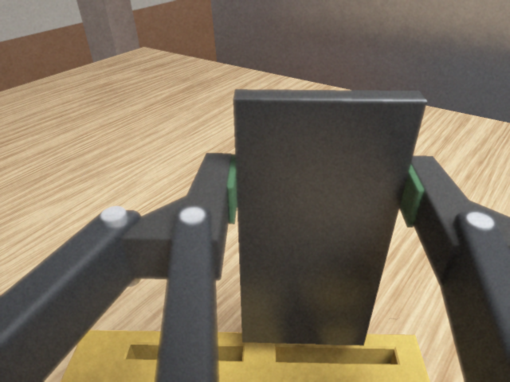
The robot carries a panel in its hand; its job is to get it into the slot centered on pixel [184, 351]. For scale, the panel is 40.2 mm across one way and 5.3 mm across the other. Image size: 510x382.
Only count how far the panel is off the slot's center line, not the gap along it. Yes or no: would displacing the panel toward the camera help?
No

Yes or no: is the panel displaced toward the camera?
Yes

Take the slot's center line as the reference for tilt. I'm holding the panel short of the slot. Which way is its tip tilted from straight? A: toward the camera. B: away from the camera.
B
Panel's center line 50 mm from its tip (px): (314, 224)
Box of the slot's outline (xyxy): [125, 343, 243, 360]
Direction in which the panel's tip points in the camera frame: [0.00, 0.81, 0.59]
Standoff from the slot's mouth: 6.9 mm
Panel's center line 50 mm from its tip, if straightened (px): (305, 221)
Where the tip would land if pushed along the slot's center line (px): (301, 349)
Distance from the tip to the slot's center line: 40.9 mm
